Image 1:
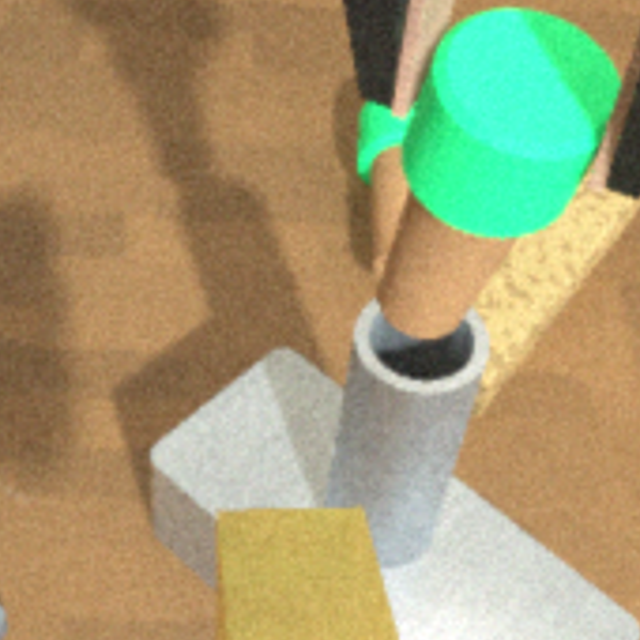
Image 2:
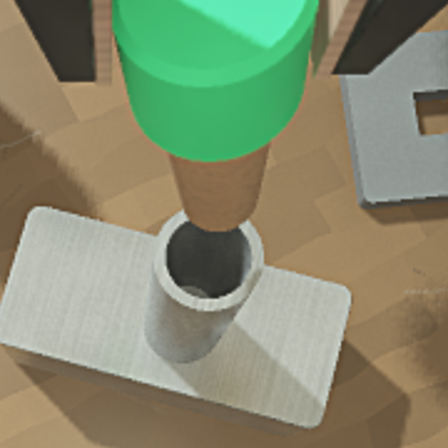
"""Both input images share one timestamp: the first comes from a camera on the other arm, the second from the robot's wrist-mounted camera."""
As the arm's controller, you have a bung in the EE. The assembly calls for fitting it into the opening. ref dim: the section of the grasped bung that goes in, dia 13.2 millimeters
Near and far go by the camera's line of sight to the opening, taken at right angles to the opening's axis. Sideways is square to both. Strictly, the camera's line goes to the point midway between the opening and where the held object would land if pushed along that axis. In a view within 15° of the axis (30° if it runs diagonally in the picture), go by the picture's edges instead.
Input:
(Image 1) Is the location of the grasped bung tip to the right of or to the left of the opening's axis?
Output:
Left
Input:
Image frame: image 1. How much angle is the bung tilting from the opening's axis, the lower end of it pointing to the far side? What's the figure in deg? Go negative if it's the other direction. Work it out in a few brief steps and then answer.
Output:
If it were straight, the bung would be seen about 40° from end-on
It's seen about 35° from end-on
Its top leans 40 - 35 = 5° to the near side, so its lower end points to the far side
=> 5
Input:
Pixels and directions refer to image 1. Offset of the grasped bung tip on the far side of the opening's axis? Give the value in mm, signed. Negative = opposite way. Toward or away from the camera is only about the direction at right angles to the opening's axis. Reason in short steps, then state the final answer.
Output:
Image 1: lower end at (421, 299), opening at (421, 338)
Image 2: lower end at (219, 195), opening at (208, 256)
Let g be the gap along the axis, d the offset away from image 1's camera, and s the offset to the right in image 1
s ≈ -1.2 mm
In image 1 it looks 4.6 mm out along the axis: 0.63 g + 0.78 d = 4.6
In image 2 it looks 8.4 mm out along the axis: 0.34 g - 0.76 d - 0.55 s = 8.4
Solving: g = 12.8 mm, d = -4.5 mm
=> -4.5
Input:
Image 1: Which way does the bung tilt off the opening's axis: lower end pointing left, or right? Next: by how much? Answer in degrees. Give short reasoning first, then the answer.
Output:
Lower end at (421, 299)
30 mm back along its center line: (497, 145)
If it were straight, that would be at (463, 116)
The difference has a component of 39.5 px right
At about 9.88 px/mm, that's 39.5 / 9.88 = 4.0 mm
Its top leans asin(4.0 / 30) = 8° that way, so its lower end points left
=> Left, 8°
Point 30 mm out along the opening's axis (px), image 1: (460, 175)
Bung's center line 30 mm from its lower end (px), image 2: (214, 61)
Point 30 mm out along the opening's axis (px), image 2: (240, 174)
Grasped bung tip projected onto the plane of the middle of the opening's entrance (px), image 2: (208, 228)
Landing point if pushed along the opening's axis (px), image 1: (406, 363)
